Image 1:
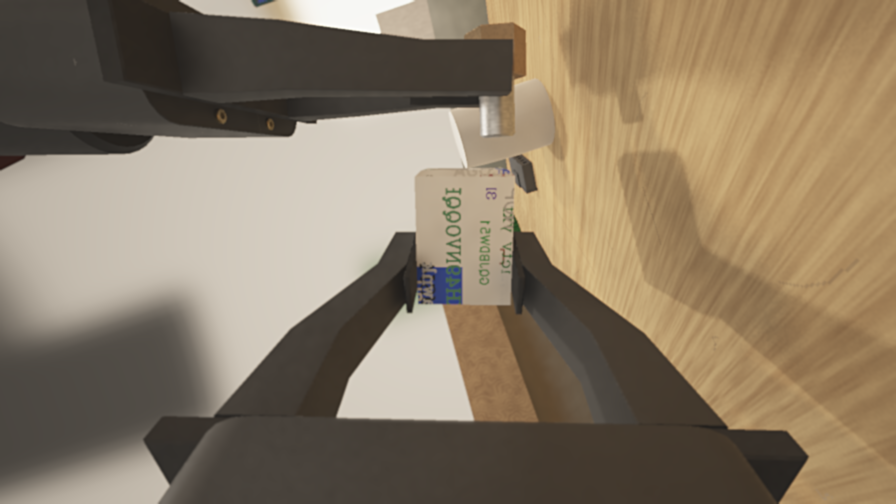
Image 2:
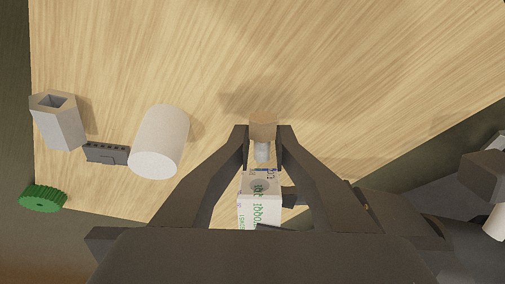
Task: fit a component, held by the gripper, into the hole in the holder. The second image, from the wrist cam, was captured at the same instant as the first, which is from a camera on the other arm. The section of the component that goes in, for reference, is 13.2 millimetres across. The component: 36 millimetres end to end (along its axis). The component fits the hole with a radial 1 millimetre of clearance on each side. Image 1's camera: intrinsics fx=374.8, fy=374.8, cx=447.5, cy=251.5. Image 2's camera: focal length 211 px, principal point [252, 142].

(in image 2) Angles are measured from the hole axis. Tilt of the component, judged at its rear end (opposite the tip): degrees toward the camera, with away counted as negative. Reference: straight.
3.3°
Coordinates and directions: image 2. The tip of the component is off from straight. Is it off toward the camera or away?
away
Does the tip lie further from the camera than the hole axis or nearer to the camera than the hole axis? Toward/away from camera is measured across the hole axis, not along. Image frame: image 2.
Further
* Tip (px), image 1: [497, 136]
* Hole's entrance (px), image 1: [451, 169]
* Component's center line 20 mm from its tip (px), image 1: [496, 80]
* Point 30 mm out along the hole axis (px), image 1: [450, 88]
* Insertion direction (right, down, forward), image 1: [0.01, 0.97, 0.25]
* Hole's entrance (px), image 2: [259, 184]
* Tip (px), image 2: [261, 158]
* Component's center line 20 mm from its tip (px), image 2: [262, 136]
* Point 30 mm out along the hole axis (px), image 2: [259, 150]
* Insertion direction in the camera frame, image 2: [0.01, 0.88, 0.48]
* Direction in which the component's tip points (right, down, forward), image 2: [0.00, 0.85, 0.53]
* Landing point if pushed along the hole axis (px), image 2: [261, 170]
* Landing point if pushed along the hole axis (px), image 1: [497, 168]
